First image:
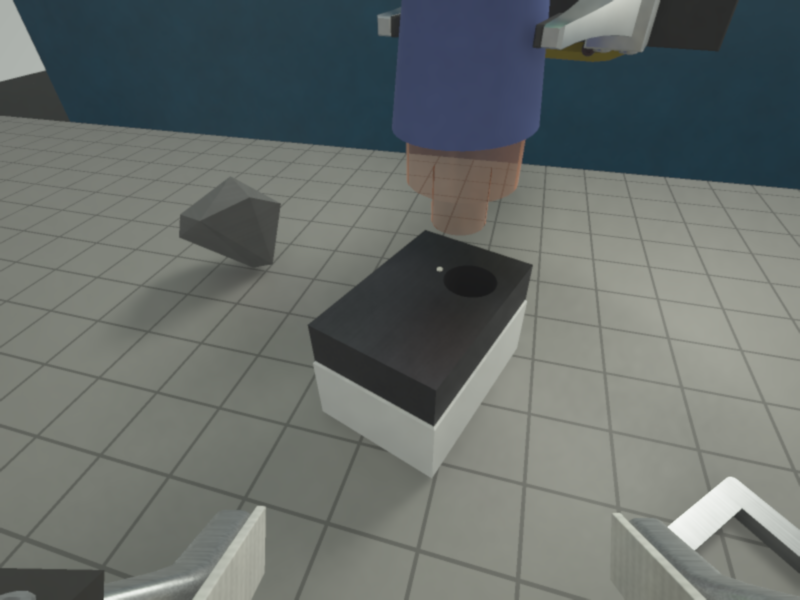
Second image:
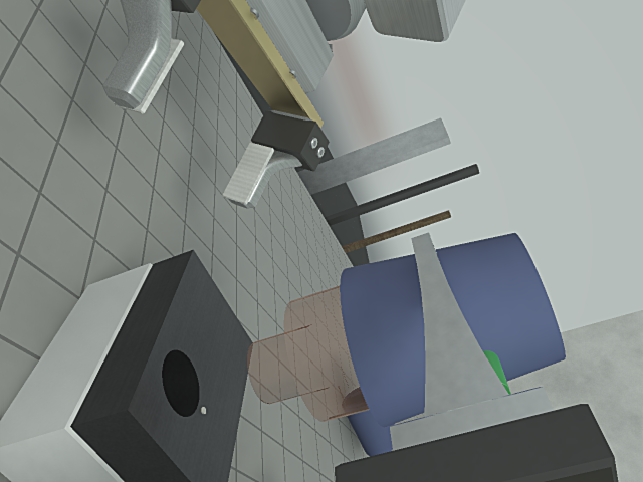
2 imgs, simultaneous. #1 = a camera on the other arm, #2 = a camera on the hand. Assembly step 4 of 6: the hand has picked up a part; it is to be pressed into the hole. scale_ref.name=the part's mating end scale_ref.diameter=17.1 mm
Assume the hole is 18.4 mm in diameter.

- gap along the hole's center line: 21.4 mm
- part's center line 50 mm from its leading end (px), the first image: (472, 40)
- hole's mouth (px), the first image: (470, 280)
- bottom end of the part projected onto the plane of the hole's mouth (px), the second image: (192, 393)
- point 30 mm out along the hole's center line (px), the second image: (280, 352)
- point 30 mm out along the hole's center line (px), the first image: (478, 200)
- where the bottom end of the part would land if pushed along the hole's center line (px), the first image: (453, 277)
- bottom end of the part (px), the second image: (261, 372)
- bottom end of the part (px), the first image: (458, 222)
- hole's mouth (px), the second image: (181, 382)
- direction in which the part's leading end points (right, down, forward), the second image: [-0.92, 0.31, 0.22]
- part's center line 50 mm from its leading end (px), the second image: (438, 321)
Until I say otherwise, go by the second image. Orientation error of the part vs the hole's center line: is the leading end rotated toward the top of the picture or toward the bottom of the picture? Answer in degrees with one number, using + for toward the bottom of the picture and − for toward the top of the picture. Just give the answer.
0
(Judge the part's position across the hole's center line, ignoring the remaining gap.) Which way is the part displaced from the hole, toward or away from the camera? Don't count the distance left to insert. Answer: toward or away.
away
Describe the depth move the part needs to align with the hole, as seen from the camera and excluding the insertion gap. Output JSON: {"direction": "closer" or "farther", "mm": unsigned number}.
{"direction": "closer", "mm": 4.5}
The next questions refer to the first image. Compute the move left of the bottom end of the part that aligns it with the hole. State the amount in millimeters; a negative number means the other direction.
-5.6
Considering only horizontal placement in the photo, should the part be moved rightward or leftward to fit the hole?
It should be moved rightward.
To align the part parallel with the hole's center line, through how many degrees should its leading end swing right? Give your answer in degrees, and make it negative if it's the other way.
0
